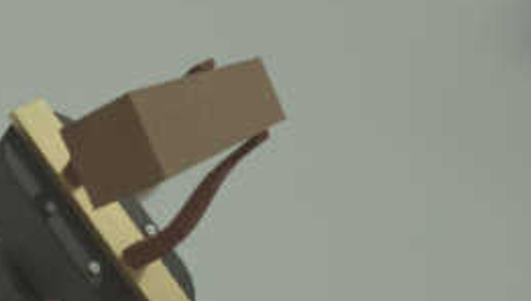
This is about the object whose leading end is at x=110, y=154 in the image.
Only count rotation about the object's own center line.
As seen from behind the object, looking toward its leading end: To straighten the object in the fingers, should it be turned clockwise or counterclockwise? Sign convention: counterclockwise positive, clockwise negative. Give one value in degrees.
-14
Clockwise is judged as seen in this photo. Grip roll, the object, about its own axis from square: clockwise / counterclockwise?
Clockwise
